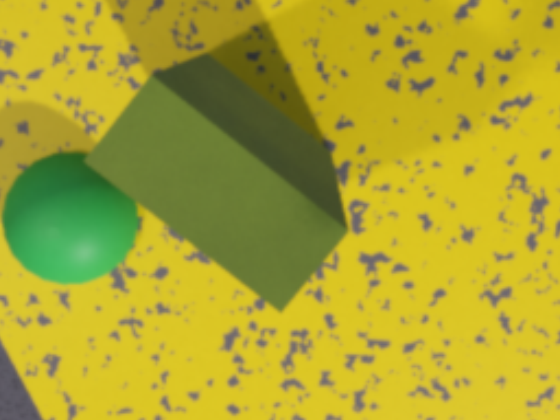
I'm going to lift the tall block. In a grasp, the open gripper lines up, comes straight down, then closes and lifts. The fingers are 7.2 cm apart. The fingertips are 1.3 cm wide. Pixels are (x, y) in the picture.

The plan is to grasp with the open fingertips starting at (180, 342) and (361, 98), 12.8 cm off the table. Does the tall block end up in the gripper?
No
